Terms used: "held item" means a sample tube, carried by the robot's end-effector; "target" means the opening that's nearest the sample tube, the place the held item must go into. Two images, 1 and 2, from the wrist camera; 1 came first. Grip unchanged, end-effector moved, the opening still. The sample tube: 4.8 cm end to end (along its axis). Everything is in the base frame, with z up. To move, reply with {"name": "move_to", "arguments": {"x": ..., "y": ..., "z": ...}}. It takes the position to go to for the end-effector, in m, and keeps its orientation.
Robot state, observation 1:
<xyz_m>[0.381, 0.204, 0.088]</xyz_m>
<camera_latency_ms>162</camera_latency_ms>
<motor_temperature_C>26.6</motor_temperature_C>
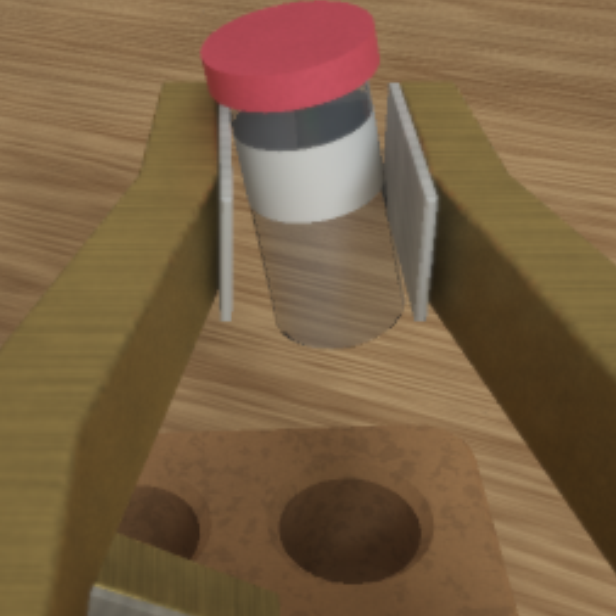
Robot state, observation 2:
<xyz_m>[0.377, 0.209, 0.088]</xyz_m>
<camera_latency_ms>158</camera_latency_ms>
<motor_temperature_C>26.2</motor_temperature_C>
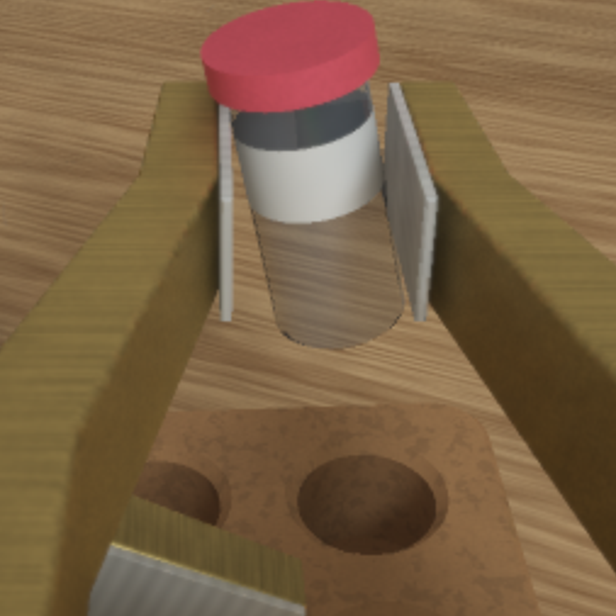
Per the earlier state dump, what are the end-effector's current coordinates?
[0.377, 0.209, 0.088]
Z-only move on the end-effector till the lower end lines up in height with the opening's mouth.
{"name": "move_to", "arguments": {"x": 0.377, "y": 0.209, "z": 0.054}}
